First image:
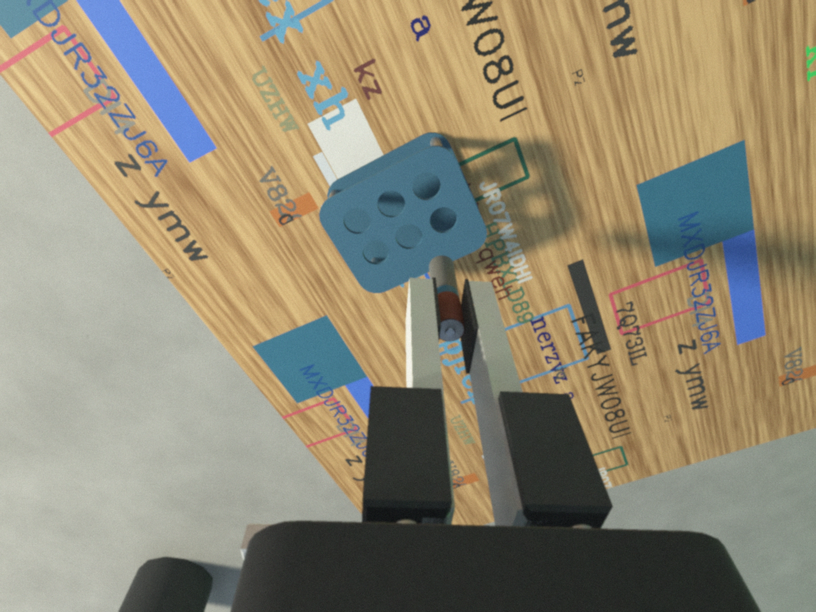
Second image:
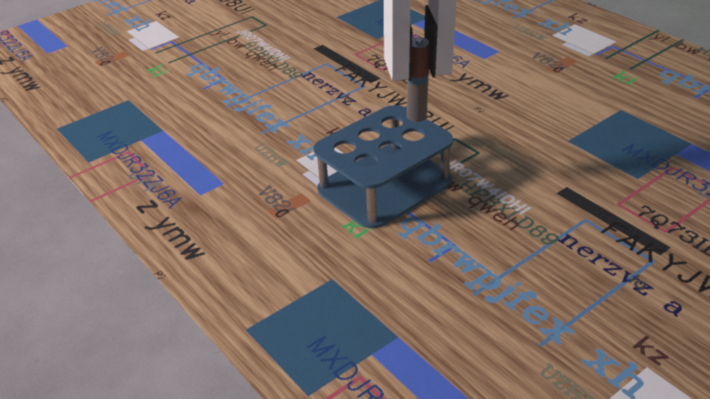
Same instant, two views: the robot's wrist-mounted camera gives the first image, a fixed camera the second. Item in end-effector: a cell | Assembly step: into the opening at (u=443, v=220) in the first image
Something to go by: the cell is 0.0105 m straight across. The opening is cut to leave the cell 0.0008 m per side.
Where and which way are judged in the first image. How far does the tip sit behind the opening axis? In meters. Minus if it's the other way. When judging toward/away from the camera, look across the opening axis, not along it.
0.0120

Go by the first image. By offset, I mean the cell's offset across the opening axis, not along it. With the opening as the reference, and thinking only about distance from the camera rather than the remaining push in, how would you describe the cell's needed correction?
Closer to the camera

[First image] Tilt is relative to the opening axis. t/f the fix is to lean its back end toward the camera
true

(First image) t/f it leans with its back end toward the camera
false
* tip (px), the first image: [441, 265]
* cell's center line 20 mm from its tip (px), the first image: [444, 292]
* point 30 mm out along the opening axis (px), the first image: [449, 248]
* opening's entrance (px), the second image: [413, 134]
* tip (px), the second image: [416, 116]
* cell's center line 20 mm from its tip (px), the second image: [417, 84]
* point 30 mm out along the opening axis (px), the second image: [413, 86]
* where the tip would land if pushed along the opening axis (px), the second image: [416, 147]
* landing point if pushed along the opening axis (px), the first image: [438, 246]
